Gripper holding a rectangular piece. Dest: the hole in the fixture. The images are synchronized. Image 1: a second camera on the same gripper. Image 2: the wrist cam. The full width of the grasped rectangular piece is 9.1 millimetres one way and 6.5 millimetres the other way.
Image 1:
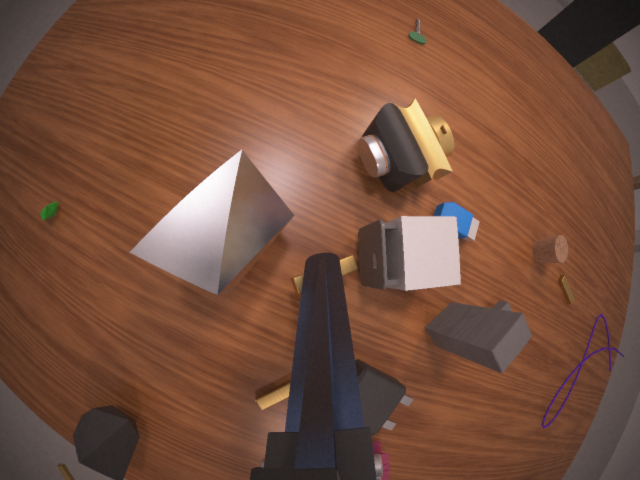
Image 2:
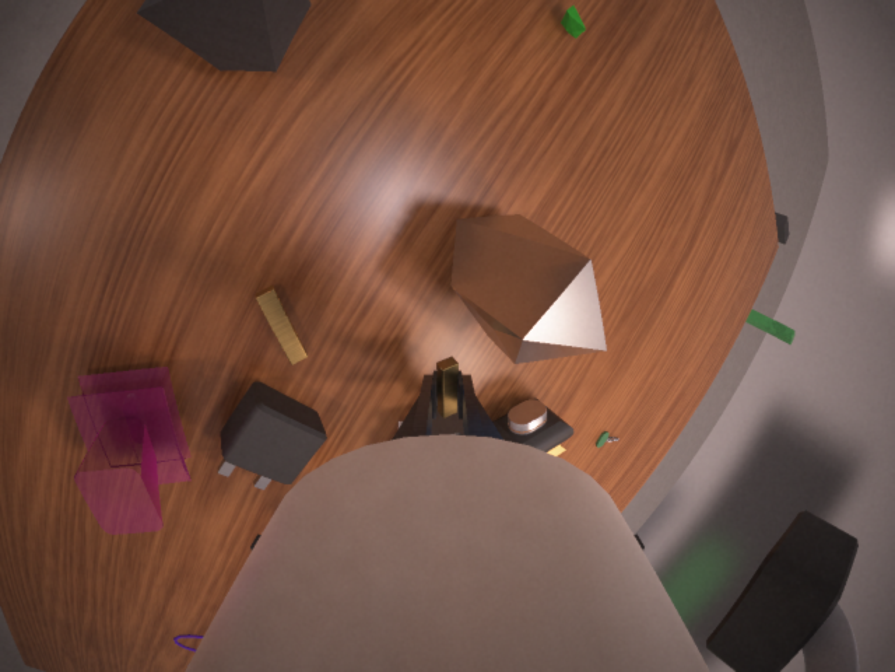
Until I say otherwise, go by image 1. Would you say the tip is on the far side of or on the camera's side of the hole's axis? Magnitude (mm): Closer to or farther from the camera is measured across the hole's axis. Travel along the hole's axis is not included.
11.9 mm to the far side

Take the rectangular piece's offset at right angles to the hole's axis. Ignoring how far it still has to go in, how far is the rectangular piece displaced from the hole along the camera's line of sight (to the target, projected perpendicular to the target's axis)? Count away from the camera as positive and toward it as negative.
+11.9 mm

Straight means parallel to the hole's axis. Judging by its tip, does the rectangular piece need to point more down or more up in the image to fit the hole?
down

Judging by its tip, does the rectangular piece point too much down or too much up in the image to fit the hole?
up

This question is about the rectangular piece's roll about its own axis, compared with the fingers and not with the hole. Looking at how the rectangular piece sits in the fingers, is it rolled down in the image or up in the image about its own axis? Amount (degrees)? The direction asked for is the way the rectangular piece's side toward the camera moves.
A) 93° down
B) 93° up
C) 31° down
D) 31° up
D

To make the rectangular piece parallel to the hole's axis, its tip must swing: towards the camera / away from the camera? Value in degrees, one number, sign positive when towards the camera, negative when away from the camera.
12

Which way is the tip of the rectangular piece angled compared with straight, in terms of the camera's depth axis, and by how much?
Away from the camera, 12°
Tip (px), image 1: (353, 262)
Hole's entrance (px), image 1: (375, 260)
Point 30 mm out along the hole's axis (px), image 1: (321, 262)
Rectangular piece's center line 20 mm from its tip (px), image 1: (323, 274)
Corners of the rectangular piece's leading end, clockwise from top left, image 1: (348, 255), (353, 254), (358, 269), (353, 270)
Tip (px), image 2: (447, 411)
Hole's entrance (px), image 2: (456, 437)
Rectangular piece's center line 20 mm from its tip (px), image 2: (447, 387)
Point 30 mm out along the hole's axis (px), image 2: (467, 390)
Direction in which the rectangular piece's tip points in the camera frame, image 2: [0.00, 0.75, 0.66]
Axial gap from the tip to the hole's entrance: 9.2 mm
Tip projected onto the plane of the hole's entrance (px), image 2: (444, 425)
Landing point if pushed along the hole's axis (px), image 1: (368, 261)

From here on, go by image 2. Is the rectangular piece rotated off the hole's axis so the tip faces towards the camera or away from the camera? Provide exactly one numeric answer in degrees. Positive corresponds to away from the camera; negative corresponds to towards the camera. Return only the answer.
20

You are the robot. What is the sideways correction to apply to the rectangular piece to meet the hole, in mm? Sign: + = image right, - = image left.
+7.6 mm

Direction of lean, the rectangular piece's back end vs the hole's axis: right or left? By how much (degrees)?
7° left
